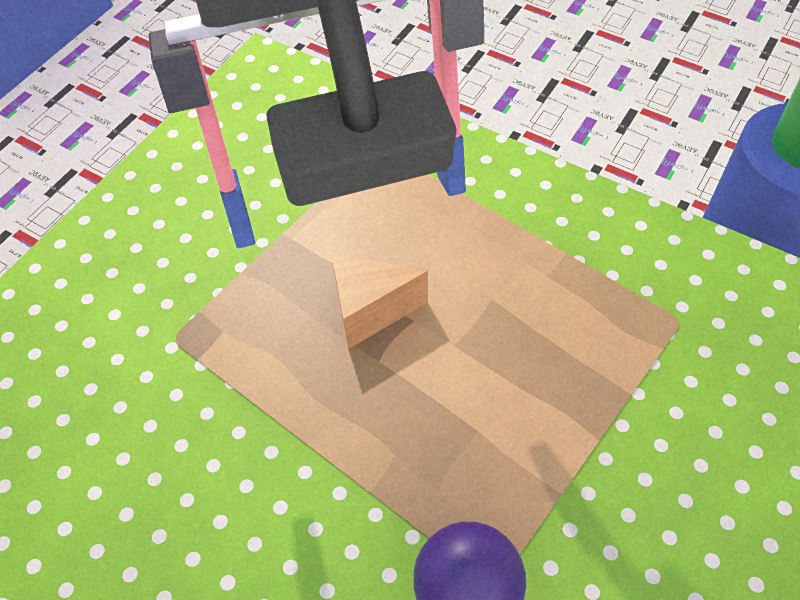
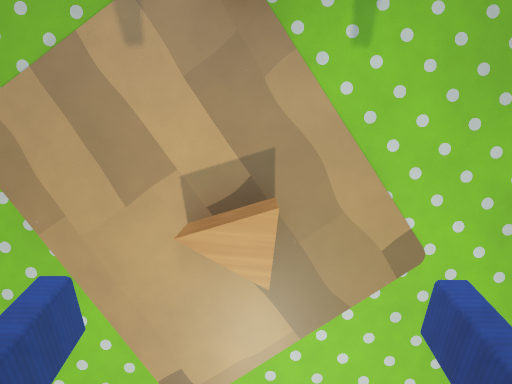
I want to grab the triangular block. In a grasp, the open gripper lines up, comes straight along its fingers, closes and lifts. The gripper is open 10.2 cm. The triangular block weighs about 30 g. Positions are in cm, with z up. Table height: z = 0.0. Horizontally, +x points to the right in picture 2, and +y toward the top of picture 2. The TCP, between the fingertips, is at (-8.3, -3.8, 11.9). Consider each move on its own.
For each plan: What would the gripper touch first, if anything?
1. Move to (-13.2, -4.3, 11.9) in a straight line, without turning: Nothing
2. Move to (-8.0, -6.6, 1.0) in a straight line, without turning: Nothing
